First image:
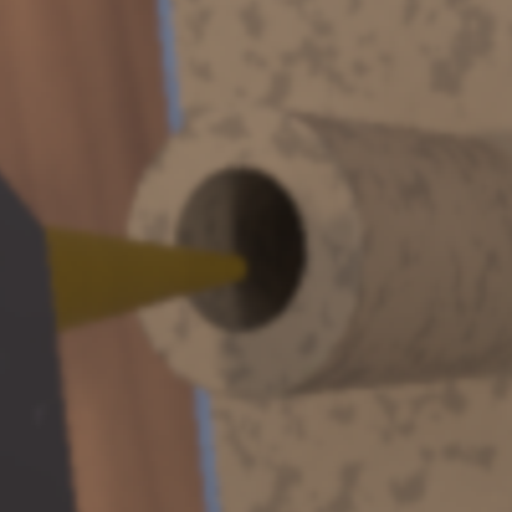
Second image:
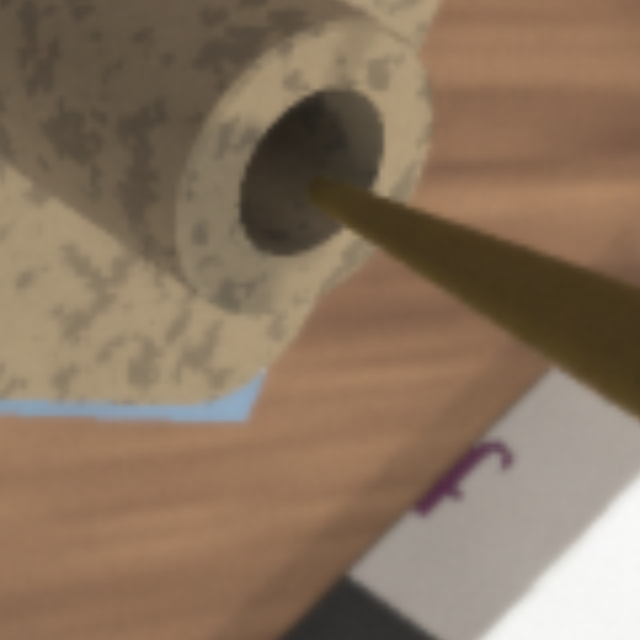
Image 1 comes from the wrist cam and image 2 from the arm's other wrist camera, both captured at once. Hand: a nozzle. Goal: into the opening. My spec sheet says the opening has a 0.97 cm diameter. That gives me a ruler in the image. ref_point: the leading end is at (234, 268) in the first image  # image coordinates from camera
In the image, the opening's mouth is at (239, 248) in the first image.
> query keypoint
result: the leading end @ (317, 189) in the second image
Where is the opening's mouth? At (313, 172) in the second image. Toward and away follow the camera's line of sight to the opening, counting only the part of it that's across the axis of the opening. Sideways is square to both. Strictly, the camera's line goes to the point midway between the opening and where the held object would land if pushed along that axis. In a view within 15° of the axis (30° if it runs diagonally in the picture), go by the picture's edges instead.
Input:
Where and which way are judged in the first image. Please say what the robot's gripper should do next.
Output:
Tilt the nozzle's tail end 5° towards the camera, pivoting on its leading end. Move the nozzle 1 mm up in the image. Then push it straight in.
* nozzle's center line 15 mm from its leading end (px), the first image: (111, 276)
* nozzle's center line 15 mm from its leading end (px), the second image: (523, 291)
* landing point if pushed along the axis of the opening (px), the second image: (294, 175)
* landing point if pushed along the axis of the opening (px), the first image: (246, 268)
